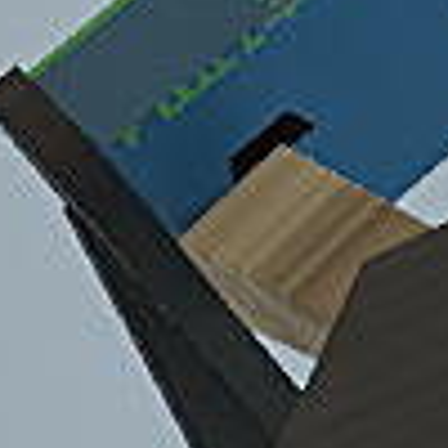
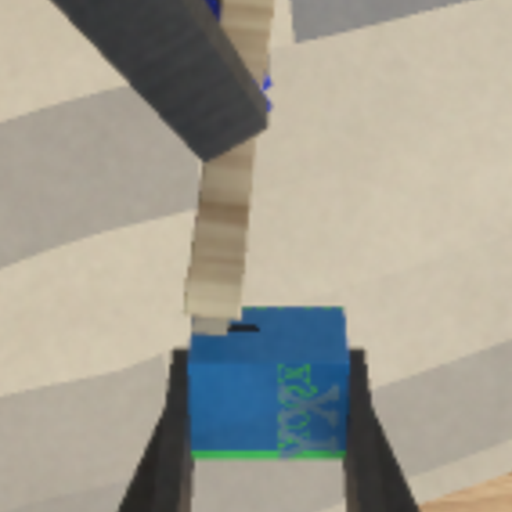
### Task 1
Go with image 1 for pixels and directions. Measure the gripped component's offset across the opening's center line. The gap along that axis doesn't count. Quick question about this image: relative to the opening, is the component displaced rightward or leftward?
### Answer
It's displaced leftward.
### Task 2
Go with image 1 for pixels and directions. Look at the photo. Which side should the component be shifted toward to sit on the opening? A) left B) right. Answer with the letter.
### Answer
B
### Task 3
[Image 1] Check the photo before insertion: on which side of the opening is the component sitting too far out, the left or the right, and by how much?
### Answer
The left, 2.6 mm
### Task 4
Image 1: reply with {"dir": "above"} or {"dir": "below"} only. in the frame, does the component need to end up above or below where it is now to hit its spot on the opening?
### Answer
{"dir": "above"}
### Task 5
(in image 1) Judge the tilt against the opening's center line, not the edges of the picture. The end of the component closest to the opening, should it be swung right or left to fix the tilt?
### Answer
It should be swung right.
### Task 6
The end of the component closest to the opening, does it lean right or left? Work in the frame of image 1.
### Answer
It leans left.
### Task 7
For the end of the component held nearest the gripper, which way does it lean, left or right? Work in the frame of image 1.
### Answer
right
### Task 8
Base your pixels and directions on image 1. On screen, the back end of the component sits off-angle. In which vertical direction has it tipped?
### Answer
Up
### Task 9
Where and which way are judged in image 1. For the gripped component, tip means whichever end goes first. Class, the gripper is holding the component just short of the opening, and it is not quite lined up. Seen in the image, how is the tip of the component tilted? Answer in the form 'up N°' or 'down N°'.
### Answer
down 2.8°
